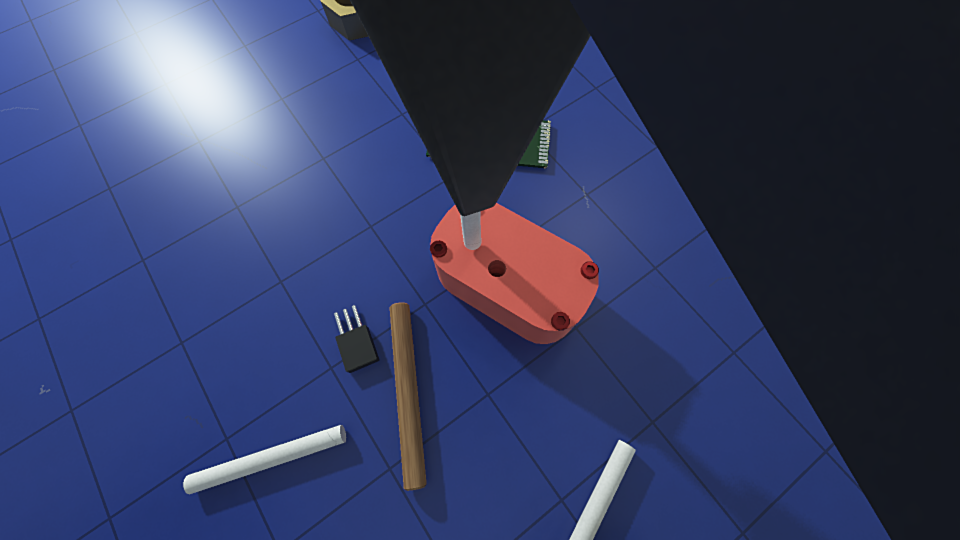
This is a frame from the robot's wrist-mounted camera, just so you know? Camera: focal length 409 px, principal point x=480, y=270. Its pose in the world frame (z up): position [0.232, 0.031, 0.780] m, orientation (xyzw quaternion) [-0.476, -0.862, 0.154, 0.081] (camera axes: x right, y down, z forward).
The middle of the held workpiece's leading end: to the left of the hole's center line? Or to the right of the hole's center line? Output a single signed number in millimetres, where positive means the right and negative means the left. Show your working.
Leading end at x=472, y=242, hole at x=497, y=268
Gap along the axis ≈ 2.4 mm
Pushed straight in, it lands at x=472, y=244
Its miss has a component of 24.6 px to the left
Scale that way ≈ 2.97 px/mm
Offset = 24.6 / 2.97 = 8.3 mm
Answer: -8.3
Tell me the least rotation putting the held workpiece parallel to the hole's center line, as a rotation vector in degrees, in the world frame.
[-2, 1, 0]
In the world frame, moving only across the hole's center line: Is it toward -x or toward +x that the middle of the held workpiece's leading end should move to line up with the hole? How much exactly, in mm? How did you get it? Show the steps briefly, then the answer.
Move to the right ≈ 8.3 mm, along [-0.52, 0.85, 0.00]
Move further from the camera ≈ -8.5 mm, along [-0.85, -0.52, 0.00]
x: 8.3 × -0.52 + -8.5 × -0.85 = 2.9 mm
Answer: 2.9 mm +x
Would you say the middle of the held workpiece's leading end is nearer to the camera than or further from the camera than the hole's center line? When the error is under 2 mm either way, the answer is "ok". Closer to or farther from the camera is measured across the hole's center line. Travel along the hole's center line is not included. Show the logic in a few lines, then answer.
Leading end at x=472, y=242, hole at x=497, y=268
Gap along the axis ≈ 2.4 mm
Pushed straight in, it lands at x=472, y=244
Its miss has a component of 23.4 px further from the camera
Scale that way ≈ 2.76 px/mm
Offset = 23.4 / 2.76 = 8.5 mm
Answer: Further
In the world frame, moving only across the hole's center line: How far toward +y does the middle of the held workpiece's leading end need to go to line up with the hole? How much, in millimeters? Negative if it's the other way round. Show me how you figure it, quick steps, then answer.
Move to the right ≈ 8.3 mm, along [-0.52, 0.85, 0.00]
Move further from the camera ≈ -8.5 mm, along [-0.85, -0.52, 0.00]
y: 8.3 × 0.85 + -8.5 × -0.52 = 11.5 mm
Answer: 11.5
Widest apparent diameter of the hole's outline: 18 px
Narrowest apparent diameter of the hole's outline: 17 px
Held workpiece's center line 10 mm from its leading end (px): x=471, y=228
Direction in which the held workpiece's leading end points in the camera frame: [0.02, 0.37, 0.93]
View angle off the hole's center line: 20°
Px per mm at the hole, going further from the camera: 2.8
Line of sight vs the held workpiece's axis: 26°
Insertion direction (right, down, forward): [0.01, 0.34, 0.94]
